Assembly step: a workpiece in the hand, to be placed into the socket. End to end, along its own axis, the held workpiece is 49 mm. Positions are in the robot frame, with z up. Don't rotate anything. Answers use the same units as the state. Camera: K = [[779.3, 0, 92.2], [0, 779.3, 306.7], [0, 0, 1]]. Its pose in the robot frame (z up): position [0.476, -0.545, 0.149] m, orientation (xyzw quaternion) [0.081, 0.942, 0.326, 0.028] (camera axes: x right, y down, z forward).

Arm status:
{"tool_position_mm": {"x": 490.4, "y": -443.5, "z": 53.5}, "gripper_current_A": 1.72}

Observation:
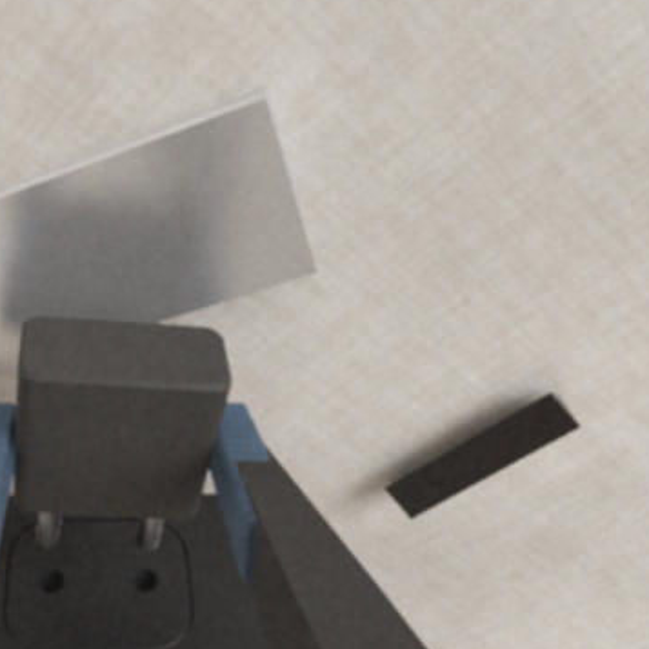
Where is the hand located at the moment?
{"x": 490.4, "y": -443.5, "z": 53.5}
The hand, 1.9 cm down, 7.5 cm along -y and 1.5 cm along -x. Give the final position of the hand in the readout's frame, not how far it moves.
{"x": 475.4, "y": -518.5, "z": 34.5}
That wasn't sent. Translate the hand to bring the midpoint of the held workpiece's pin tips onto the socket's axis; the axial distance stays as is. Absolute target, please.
{"x": 490.4, "y": -443.5, "z": 52.3}
